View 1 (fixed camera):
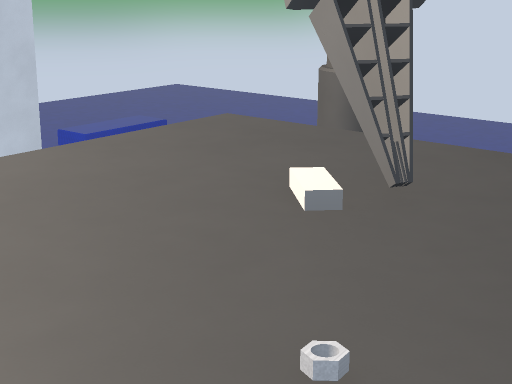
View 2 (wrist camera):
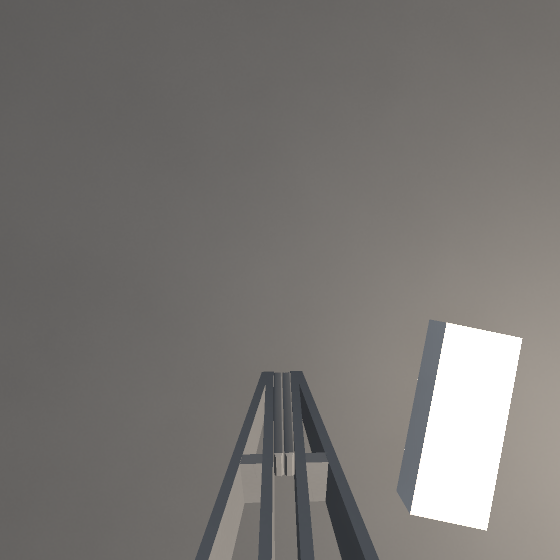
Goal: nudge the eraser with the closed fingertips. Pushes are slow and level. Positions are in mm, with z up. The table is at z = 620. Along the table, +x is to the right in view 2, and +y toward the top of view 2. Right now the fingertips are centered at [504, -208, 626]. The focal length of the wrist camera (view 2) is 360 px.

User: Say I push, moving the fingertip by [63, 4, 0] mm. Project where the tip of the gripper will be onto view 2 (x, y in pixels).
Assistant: [514, 365]

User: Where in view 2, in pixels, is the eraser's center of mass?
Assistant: [456, 418]

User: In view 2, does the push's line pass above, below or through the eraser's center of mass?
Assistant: Above it

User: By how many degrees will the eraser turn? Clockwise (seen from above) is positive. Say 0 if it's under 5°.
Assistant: 51

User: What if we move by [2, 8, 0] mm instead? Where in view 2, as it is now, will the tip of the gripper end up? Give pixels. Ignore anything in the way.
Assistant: [287, 350]

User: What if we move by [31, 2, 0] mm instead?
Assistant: [397, 373]
